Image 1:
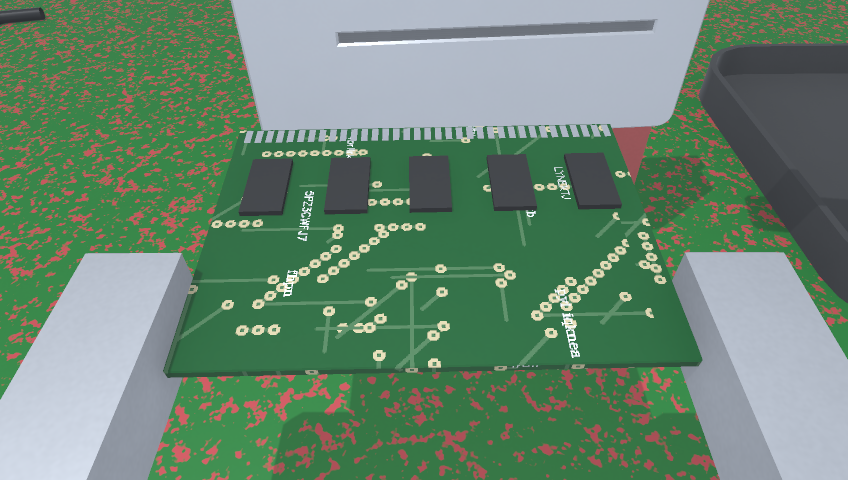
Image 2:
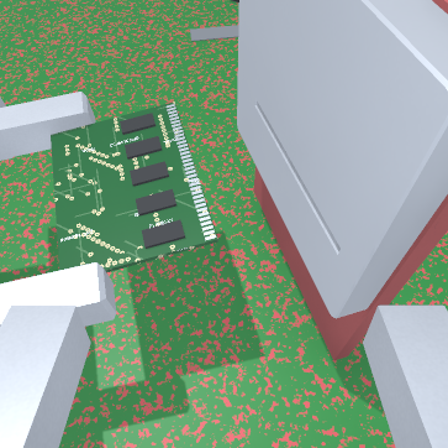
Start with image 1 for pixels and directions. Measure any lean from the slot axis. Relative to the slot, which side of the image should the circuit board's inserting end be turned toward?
Left

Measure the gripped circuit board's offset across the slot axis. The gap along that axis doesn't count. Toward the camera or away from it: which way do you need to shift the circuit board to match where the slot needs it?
Toward

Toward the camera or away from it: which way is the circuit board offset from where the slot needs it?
Away

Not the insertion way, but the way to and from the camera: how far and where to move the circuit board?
1 mm closer to the camera

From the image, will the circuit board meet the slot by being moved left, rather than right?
No

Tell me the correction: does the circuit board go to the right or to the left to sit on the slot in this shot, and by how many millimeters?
To the right, 20 millimeters

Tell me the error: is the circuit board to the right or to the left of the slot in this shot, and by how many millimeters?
To the left, 20 millimeters

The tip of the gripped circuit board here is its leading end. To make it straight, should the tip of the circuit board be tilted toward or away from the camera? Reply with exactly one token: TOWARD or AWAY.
AWAY

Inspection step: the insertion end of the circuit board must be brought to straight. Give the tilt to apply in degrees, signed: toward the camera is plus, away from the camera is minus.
-4.0°
